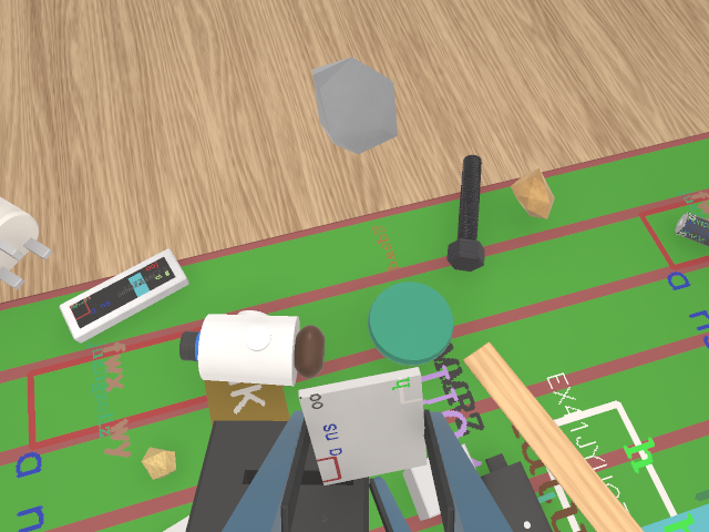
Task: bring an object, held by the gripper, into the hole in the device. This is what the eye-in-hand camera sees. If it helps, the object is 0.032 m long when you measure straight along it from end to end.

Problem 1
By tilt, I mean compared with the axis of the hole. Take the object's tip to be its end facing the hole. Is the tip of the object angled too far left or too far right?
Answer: Too far right
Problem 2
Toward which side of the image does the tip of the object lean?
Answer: Right
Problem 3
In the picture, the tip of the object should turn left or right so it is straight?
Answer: left
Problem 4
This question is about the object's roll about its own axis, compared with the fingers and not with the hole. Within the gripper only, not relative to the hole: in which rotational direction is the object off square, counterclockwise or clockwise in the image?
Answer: Counterclockwise
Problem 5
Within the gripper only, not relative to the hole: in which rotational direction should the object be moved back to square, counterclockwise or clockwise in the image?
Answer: Clockwise
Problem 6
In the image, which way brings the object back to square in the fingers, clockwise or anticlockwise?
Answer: clockwise
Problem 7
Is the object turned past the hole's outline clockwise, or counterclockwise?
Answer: counterclockwise
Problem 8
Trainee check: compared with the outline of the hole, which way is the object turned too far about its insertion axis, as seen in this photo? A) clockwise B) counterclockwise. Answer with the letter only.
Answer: B
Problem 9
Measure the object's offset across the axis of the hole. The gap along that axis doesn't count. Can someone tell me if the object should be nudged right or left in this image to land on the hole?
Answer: It should be nudged left.
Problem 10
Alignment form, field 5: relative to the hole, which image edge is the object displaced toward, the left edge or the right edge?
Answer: Right edge
